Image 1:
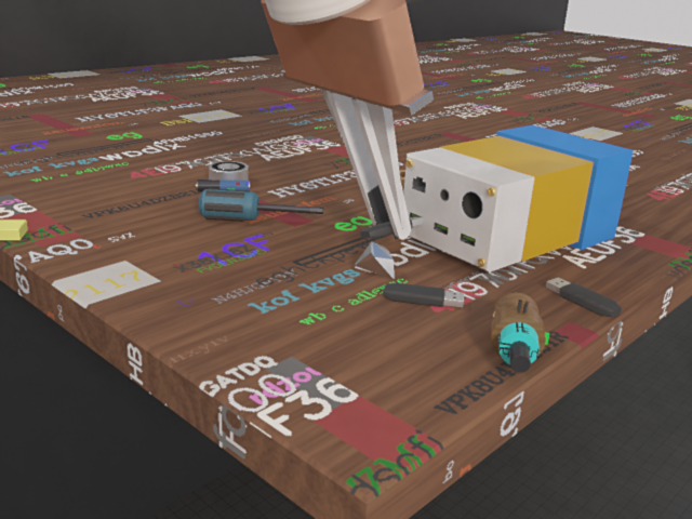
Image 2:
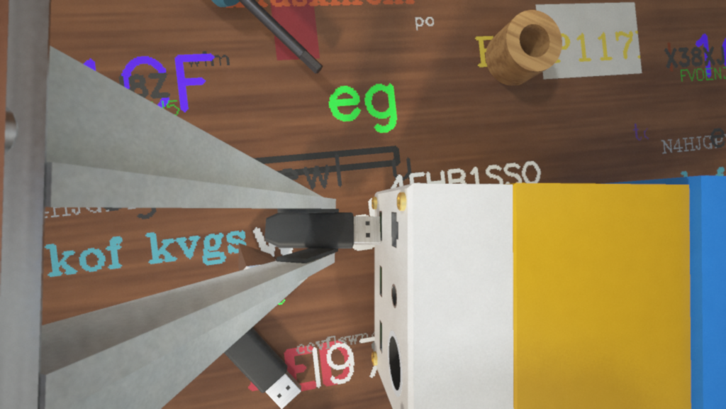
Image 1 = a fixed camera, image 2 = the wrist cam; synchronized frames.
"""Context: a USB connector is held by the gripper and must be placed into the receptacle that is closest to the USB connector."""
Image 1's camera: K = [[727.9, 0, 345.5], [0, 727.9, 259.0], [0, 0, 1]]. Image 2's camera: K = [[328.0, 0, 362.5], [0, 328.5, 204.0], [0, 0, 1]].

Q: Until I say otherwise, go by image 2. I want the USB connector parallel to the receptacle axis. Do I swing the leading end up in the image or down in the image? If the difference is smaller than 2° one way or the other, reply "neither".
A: neither
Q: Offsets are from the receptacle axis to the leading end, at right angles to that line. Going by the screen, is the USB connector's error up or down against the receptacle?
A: The error is down on the screen.
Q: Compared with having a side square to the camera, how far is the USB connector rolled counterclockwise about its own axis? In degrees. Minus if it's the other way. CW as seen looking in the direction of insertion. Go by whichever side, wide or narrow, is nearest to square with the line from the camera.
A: 14
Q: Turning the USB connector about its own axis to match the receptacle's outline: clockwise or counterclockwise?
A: clockwise
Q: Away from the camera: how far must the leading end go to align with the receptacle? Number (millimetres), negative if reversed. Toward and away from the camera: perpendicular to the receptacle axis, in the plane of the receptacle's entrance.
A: -1.1
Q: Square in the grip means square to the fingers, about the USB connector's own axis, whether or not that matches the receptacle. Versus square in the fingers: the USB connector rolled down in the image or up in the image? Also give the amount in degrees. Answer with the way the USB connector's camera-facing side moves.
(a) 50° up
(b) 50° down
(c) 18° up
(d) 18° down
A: c
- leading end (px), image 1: (417, 220)
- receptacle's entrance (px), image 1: (415, 218)
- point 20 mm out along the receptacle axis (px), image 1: (395, 223)
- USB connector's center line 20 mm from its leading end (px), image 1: (397, 226)
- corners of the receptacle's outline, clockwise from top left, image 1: (410, 212), (422, 217), (421, 224), (409, 218)
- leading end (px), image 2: (379, 230)
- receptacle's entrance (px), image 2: (380, 225)
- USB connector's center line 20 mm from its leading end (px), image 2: (334, 230)
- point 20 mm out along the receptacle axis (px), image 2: (335, 226)
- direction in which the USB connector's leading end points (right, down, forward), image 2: [0.99, 0.02, 0.13]
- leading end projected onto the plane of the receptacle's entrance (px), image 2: (380, 230)
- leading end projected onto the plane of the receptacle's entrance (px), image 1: (418, 220)
